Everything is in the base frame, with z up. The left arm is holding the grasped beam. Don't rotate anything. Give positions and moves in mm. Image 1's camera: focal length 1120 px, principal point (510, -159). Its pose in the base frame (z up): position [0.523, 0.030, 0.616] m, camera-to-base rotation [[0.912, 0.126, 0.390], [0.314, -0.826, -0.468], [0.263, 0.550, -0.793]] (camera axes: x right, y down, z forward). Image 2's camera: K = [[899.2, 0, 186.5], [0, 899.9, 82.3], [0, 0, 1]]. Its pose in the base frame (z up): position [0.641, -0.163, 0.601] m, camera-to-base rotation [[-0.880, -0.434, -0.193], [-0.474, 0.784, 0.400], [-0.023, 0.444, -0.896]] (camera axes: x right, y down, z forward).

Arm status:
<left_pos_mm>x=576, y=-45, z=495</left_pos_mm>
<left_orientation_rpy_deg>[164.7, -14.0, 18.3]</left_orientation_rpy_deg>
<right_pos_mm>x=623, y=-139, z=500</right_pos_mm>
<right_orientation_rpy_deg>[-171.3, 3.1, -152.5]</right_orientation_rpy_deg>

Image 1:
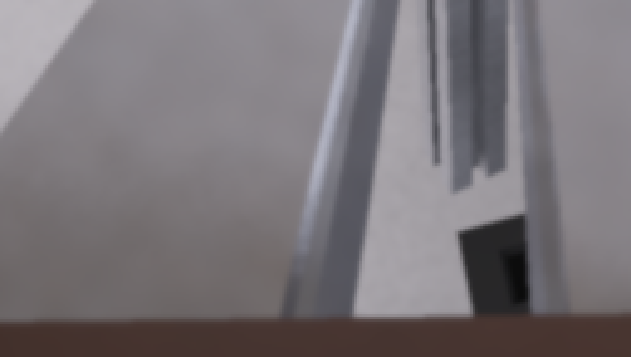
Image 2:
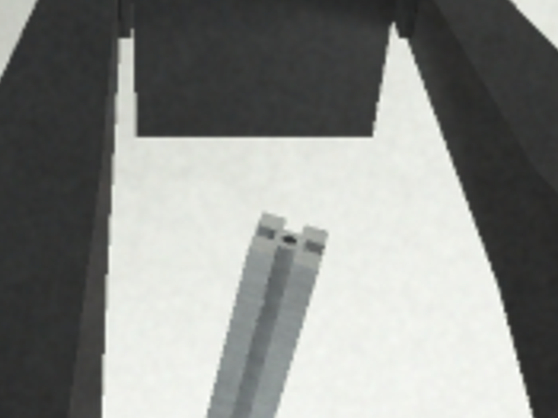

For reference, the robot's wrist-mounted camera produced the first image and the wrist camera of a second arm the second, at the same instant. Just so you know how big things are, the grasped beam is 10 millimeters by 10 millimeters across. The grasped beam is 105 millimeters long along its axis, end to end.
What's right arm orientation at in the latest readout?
[-171.3, 3.1, -152.5]

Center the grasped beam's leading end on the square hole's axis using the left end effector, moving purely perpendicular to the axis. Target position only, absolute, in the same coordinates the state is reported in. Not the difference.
x=583, y=-41, z=496

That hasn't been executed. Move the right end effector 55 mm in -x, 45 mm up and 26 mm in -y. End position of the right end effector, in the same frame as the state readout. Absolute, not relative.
x=568, y=-165, z=545
